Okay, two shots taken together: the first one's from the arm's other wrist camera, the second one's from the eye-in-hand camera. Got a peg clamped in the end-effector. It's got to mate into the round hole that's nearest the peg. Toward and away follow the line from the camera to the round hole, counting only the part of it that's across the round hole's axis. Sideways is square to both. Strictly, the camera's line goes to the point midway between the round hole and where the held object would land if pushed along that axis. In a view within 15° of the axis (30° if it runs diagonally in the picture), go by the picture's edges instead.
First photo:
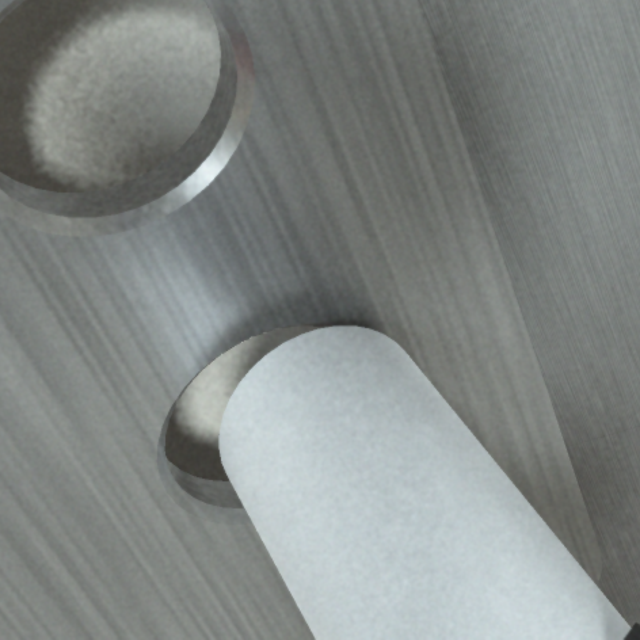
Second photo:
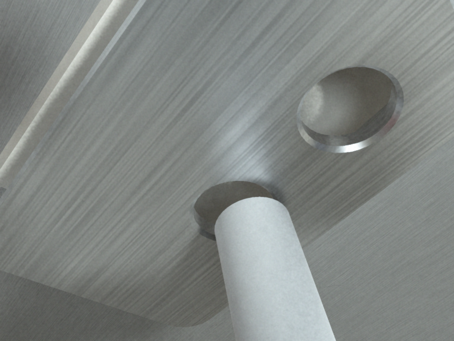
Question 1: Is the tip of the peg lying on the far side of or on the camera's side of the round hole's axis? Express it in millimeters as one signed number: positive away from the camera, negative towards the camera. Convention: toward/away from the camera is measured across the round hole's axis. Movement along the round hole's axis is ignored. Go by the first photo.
-2.9
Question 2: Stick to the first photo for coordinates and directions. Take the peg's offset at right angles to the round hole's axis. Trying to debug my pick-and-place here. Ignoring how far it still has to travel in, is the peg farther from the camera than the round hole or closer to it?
Closer
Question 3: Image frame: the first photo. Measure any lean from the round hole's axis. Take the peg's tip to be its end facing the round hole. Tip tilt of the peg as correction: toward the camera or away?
As correction, the tip should be tilted 6° toward the camera.
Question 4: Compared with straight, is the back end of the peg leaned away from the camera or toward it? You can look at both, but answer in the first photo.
Toward the camera
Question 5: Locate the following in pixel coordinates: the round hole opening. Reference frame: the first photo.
[278, 427]
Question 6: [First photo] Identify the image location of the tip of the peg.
[316, 412]
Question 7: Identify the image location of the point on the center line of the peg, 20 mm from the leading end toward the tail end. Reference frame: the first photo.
[373, 497]
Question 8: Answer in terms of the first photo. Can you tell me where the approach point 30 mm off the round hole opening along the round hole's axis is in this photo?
[364, 577]
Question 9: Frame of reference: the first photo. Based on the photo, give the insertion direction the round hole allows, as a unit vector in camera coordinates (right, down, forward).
[-0.41, -0.49, 0.77]
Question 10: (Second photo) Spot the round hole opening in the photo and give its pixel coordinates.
[234, 213]
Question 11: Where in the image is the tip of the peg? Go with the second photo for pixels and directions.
[251, 222]
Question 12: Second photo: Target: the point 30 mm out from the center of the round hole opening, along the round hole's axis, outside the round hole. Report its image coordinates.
[242, 277]
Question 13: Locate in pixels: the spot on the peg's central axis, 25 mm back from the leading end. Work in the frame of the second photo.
[265, 271]
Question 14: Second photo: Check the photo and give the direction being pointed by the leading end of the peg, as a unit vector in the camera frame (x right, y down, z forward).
[-0.16, -0.62, 0.77]
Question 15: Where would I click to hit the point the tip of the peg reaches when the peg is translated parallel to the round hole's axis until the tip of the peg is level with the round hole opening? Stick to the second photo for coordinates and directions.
[250, 214]
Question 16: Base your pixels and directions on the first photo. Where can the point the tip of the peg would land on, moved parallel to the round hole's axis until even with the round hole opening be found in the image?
[305, 394]
